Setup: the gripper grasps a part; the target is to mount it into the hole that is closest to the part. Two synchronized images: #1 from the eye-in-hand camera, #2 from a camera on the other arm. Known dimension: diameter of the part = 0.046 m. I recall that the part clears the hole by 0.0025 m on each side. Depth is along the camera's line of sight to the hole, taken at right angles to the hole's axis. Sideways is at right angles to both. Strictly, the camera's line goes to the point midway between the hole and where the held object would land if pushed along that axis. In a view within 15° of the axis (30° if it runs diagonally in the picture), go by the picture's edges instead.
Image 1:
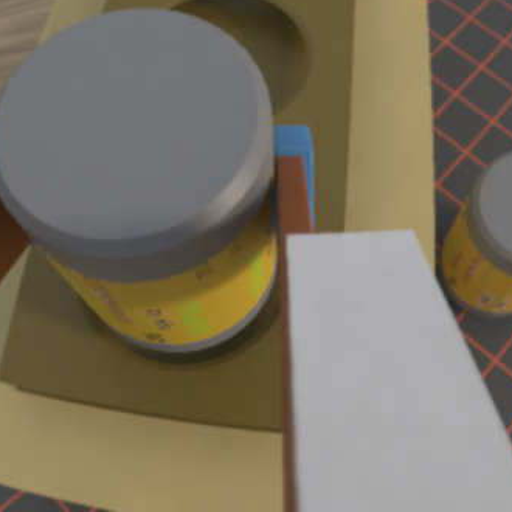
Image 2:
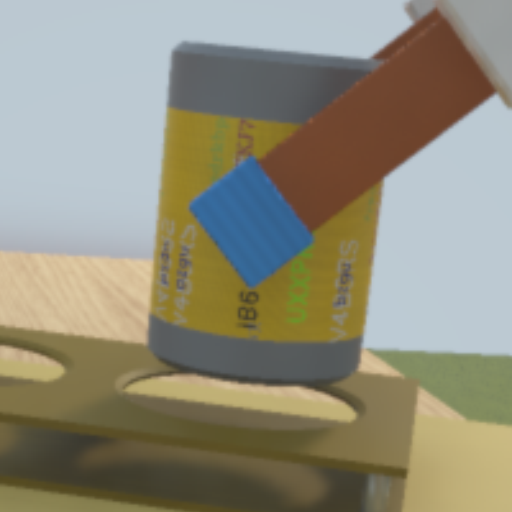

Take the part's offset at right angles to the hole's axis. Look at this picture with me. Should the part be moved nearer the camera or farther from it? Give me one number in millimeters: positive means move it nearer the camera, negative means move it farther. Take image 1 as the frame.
-1.8 mm
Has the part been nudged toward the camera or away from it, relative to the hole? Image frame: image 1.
Toward it
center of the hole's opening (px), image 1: [181, 263]
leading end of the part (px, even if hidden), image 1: [179, 259]
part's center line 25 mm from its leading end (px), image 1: [161, 217]
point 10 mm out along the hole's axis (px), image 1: [175, 248]
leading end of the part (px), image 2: [252, 362]
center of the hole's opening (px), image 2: [240, 394]
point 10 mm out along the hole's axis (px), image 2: [245, 349]
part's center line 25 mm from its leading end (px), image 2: [264, 246]
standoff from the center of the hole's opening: 7.2 mm
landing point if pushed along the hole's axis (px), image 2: [248, 395]
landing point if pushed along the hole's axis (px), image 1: [183, 269]
